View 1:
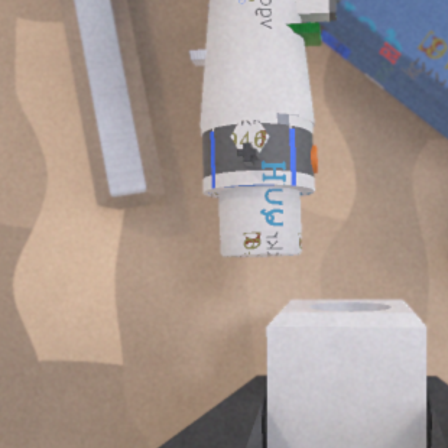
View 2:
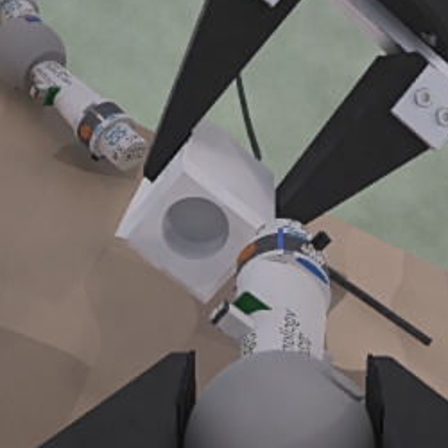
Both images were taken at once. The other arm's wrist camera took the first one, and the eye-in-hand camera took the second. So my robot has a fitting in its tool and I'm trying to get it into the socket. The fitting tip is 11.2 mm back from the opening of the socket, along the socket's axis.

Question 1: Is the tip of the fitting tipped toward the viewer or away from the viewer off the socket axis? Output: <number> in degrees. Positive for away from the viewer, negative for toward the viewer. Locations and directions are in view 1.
-4
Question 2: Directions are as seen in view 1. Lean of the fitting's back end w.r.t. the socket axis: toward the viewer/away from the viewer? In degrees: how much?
4 degrees away
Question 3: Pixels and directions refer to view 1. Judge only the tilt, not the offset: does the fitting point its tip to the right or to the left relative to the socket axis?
Right
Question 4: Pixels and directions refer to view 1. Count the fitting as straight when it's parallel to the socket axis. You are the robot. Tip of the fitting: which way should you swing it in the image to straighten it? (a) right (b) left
b
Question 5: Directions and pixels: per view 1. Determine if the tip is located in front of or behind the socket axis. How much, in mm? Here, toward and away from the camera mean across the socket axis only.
13.5 mm in front
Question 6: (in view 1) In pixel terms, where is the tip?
(261, 255)
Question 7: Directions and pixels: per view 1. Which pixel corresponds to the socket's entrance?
(350, 306)
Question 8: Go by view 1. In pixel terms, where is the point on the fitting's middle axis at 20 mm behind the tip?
(258, 149)
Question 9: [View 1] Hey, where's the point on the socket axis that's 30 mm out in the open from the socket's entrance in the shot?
(350, 163)
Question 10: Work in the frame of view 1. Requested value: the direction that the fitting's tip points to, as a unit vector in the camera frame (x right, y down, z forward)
[0.03, 1.00, -0.04]
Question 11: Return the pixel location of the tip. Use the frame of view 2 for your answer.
(282, 245)
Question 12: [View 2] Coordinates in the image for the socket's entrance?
(195, 228)
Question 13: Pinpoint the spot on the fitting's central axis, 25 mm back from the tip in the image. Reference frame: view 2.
(282, 298)
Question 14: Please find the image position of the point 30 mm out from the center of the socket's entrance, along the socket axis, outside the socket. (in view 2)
(182, 278)
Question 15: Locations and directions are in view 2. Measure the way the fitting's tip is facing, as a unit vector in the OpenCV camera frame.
[0.02, -0.39, 0.92]
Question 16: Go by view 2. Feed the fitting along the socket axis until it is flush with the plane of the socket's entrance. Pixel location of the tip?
(282, 228)
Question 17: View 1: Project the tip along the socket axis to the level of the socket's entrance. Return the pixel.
(261, 315)
